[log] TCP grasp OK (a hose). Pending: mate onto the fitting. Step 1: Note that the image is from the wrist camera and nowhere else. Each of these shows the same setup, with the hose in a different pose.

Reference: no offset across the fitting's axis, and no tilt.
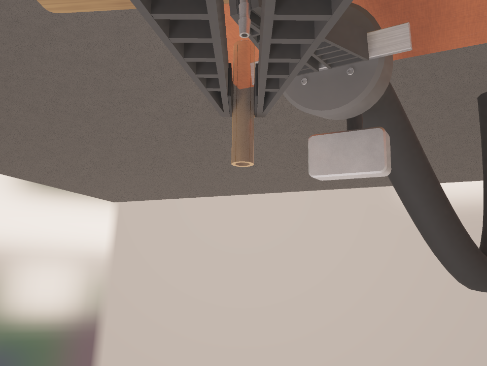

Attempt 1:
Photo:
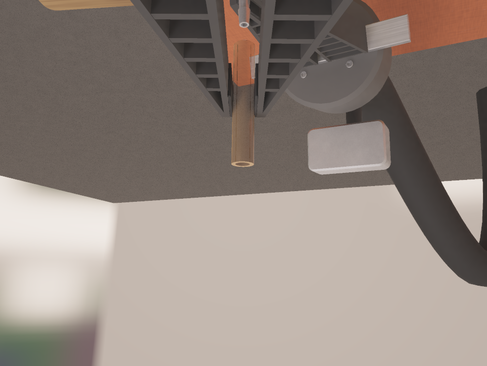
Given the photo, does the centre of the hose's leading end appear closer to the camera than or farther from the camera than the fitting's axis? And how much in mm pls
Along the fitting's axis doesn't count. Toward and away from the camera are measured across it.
0.0 mm
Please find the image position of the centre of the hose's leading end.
[244, 45]
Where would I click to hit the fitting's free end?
[244, 24]

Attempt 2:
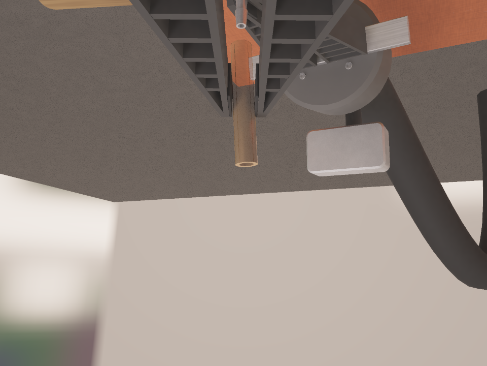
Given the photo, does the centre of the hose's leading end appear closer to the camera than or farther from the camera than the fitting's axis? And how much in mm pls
Farther, 1.4 mm
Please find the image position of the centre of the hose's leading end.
[240, 45]
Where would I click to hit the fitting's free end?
[241, 25]

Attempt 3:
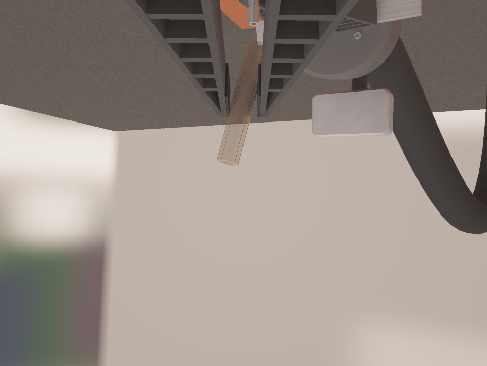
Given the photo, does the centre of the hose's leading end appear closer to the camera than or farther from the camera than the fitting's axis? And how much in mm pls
Closer, 2.8 mm
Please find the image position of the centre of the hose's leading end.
[257, 46]
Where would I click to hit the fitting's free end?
[253, 24]

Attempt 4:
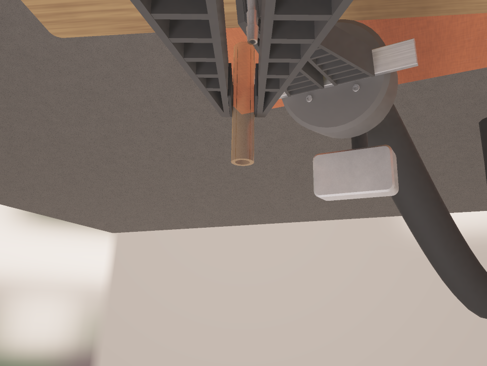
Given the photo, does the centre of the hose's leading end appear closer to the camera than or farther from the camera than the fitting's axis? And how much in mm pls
Farther, 3.9 mm
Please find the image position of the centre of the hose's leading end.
[244, 47]
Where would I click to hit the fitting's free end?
[252, 41]

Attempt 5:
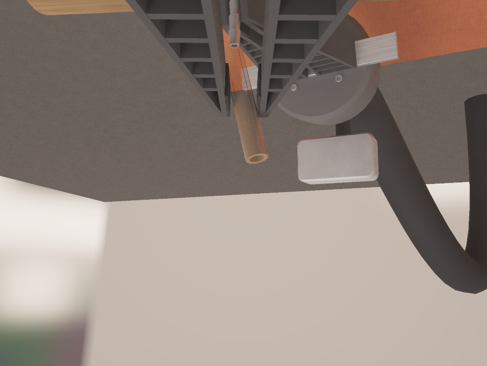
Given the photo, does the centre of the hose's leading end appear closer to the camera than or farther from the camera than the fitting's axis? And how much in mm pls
Closer, 0.9 mm
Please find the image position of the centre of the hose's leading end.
[232, 51]
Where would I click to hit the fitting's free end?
[234, 45]

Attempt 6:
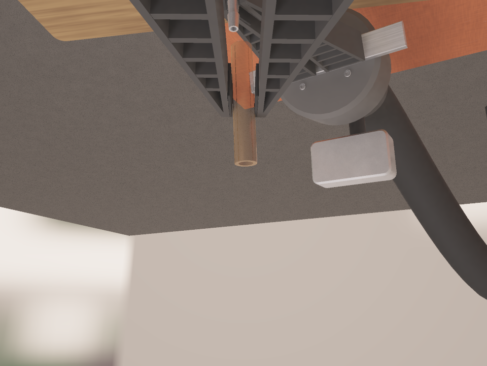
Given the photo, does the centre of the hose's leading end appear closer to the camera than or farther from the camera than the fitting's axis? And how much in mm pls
Closer, 1.0 mm
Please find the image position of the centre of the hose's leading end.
[241, 46]
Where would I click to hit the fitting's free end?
[233, 28]

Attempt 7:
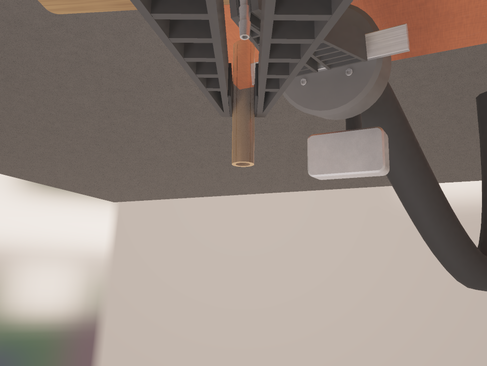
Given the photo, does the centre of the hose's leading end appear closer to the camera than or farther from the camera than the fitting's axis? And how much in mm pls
Closer, 4.0 mm
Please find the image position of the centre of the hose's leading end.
[244, 45]
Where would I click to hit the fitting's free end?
[244, 37]
